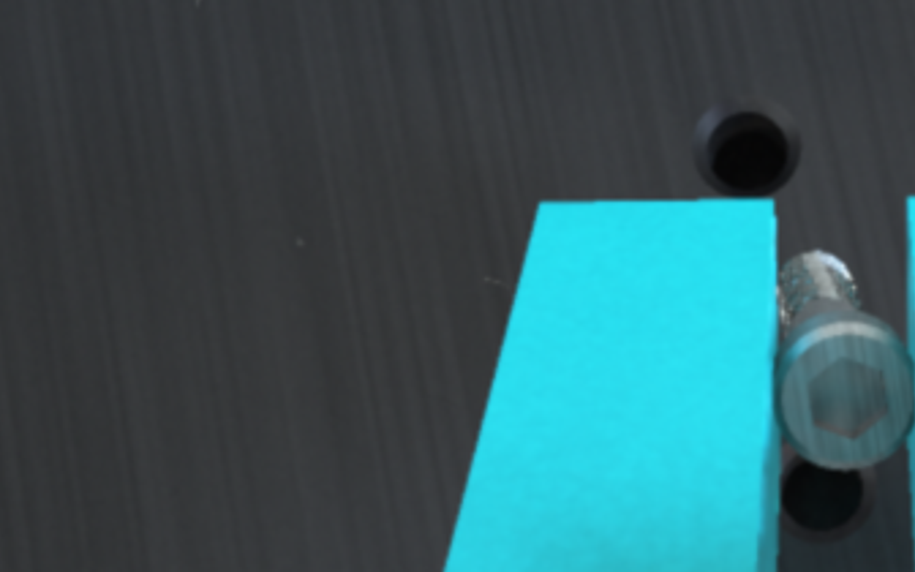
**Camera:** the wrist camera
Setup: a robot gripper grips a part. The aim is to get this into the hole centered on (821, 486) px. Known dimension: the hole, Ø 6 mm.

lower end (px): [813, 287]
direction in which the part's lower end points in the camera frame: [-0.10, -0.17, 0.98]
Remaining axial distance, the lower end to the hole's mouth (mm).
Unclear when looking along the axis: probably 6 to 22 mm. A look from the side would settle it.
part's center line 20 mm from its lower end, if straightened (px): [807, 213]
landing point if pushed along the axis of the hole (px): [815, 321]
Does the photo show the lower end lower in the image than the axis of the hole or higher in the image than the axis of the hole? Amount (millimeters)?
11.8 mm higher
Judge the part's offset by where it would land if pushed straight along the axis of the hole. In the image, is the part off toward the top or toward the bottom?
Top
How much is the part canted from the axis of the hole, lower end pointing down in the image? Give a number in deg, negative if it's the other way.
-22
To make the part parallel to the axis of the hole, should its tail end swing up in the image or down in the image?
up
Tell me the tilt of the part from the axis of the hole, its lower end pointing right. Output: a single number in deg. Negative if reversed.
-4
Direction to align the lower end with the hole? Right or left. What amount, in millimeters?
0.5 mm right
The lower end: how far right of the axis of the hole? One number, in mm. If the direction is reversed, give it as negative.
-0.5
